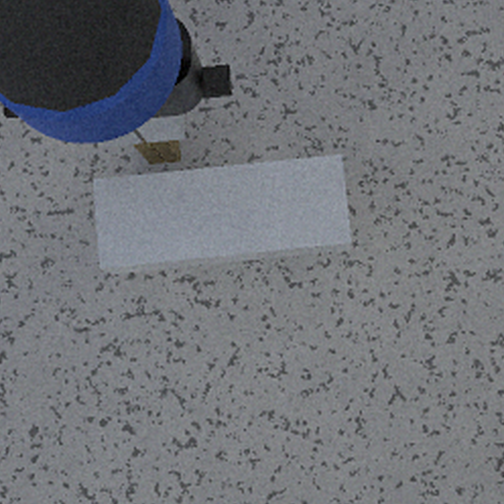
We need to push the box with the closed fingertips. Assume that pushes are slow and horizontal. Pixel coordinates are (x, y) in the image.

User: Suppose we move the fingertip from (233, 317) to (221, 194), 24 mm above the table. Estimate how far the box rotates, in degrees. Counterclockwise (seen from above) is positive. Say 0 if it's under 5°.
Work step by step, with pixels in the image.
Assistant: In the image, it goes mostly up.
The center of mass is at (225, 215).
The push's line passes through the center of mass.
Pushing up, through the center of mass, slides it with almost no turn.
Answer: 0
